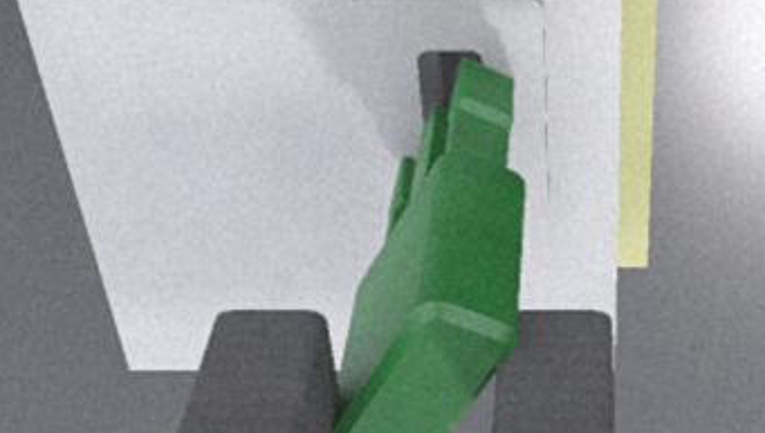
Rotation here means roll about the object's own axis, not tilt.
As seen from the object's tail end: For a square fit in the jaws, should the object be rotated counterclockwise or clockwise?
counterclockwise
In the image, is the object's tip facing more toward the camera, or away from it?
away
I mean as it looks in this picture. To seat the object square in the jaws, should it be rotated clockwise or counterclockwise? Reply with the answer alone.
counterclockwise
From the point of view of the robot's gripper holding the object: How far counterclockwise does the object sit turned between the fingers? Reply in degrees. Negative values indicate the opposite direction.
-29
